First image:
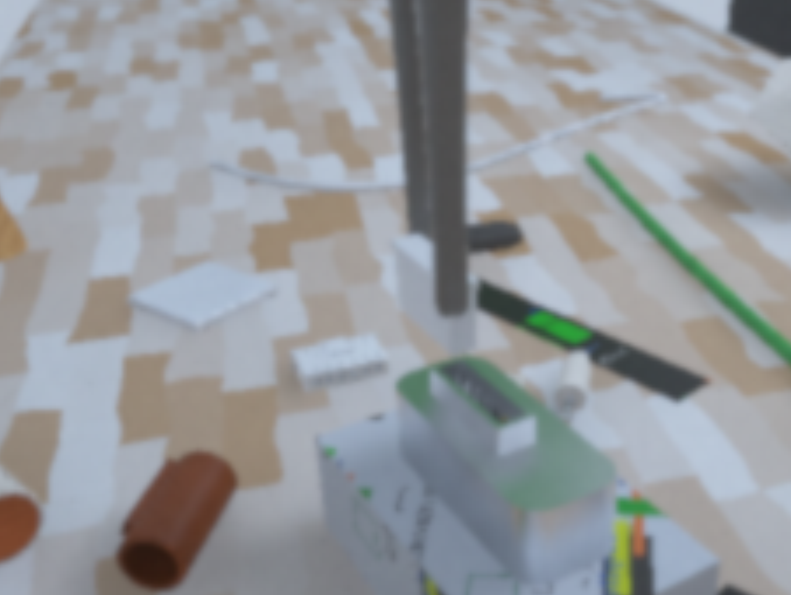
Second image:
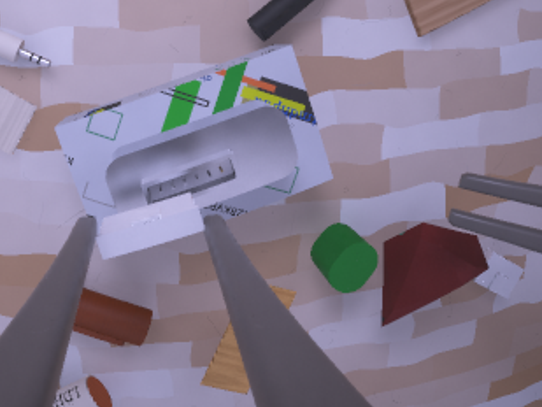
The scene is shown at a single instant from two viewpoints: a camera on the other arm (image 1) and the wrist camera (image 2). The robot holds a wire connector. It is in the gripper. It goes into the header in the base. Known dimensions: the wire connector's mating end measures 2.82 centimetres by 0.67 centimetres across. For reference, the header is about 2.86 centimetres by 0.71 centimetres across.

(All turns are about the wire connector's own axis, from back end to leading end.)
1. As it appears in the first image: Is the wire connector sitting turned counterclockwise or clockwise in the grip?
Counterclockwise

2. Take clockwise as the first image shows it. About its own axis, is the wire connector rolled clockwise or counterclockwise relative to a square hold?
Counterclockwise
